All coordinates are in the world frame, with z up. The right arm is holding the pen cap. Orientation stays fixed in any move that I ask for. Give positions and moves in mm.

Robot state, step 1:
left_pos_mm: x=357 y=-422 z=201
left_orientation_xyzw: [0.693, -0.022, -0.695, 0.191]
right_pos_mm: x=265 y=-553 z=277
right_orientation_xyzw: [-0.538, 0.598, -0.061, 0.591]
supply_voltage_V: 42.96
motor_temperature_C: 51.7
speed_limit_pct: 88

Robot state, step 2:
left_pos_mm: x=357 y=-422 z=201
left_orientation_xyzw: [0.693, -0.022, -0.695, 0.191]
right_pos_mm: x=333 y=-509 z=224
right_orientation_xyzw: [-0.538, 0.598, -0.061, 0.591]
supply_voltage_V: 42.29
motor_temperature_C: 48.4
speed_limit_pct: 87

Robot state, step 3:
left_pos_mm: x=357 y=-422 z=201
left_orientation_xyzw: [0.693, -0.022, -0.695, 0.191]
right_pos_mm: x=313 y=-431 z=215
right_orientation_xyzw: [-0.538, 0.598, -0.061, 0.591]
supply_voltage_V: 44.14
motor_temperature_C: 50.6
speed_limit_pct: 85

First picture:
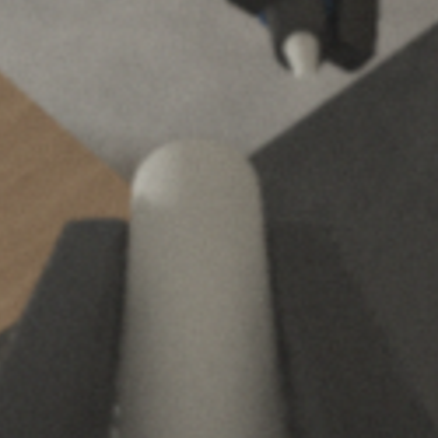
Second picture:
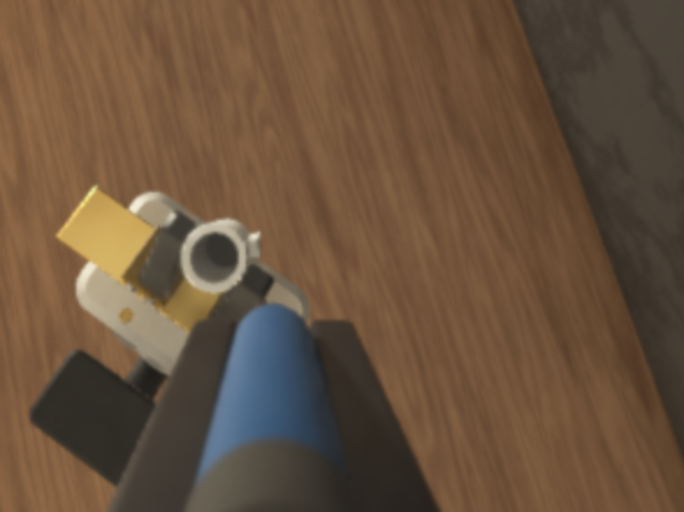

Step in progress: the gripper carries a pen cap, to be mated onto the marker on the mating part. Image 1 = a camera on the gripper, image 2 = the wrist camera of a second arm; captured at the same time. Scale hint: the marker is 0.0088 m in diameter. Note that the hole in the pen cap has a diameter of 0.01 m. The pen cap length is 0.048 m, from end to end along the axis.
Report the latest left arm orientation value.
[0.693, -0.022, -0.695, 0.191]
